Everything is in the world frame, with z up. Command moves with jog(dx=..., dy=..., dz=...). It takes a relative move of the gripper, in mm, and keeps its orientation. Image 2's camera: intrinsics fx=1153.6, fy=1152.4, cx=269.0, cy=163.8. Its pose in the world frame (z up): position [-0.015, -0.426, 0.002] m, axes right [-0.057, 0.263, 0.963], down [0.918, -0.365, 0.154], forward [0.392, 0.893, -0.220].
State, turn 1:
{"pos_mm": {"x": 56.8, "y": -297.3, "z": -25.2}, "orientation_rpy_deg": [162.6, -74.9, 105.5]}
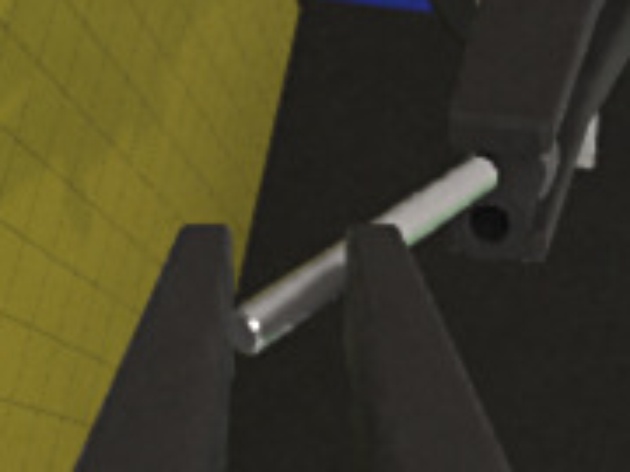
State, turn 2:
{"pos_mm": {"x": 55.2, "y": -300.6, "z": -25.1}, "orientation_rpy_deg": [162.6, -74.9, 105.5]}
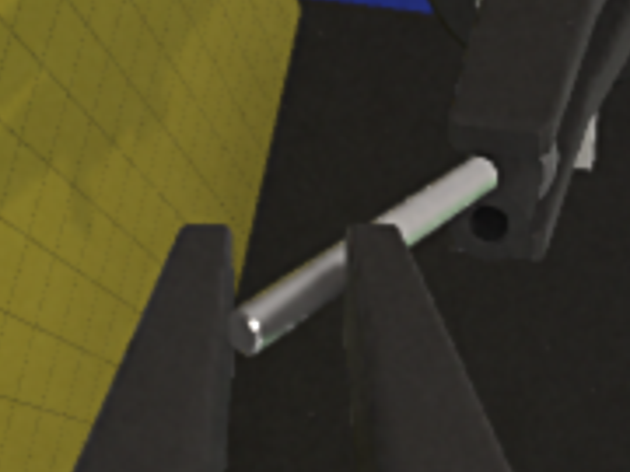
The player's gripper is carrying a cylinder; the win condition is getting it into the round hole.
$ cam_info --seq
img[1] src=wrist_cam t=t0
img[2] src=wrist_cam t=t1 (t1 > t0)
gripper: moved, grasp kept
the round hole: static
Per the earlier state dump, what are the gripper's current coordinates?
{"x": 55.2, "y": -300.6, "z": -25.1}
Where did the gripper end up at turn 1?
{"x": 56.8, "y": -297.3, "z": -25.2}
